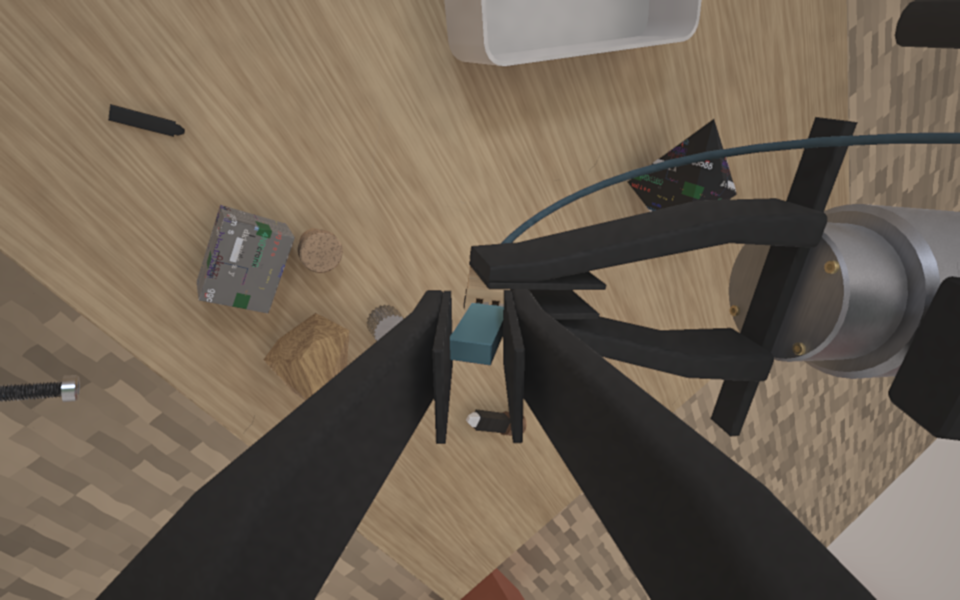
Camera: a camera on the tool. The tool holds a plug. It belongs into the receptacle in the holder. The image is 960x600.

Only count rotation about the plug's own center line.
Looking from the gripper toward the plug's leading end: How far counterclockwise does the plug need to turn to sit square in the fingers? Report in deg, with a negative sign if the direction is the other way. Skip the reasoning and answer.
3
